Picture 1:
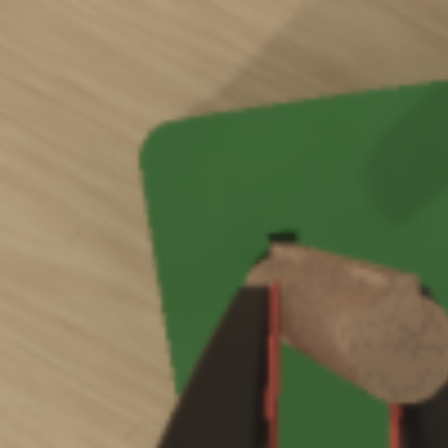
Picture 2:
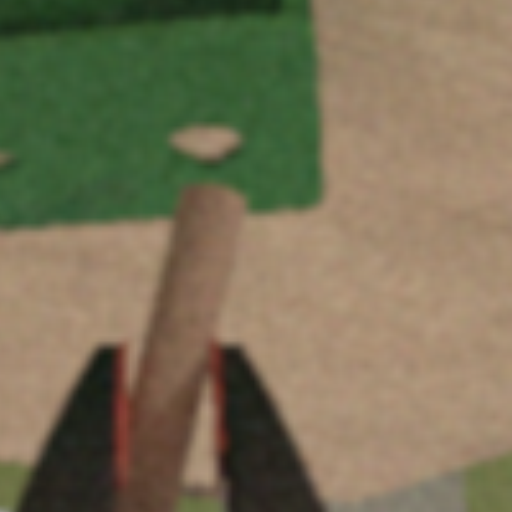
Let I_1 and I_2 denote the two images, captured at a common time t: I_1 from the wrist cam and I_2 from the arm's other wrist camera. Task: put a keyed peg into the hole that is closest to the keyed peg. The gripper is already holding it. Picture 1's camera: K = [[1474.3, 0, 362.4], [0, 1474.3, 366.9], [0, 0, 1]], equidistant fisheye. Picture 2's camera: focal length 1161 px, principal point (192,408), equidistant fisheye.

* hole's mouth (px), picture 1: (289,285)
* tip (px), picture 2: (213,199)
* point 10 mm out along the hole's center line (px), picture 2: (207,196)

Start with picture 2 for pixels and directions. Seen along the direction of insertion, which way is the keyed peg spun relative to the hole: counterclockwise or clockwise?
It's spun clockwise.

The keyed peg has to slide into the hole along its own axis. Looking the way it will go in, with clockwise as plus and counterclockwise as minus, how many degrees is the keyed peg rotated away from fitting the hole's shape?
+8°
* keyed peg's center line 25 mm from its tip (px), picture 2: (181,333)
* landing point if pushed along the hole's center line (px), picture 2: (212,146)
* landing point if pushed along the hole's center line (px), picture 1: (283,286)

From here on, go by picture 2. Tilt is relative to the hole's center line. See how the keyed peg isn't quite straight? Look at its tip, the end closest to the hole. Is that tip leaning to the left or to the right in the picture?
Right

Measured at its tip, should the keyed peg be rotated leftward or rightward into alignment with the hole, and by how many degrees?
Leftward, 13°
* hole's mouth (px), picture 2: (206,146)
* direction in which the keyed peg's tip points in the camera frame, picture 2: [0.22, -0.94, 0.26]
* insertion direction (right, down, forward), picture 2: [-0.01, -0.96, 0.29]

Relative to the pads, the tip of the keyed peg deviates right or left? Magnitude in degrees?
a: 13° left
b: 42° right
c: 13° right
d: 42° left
c
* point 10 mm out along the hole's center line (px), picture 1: (288,293)
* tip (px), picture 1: (281,295)
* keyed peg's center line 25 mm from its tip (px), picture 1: (317,311)
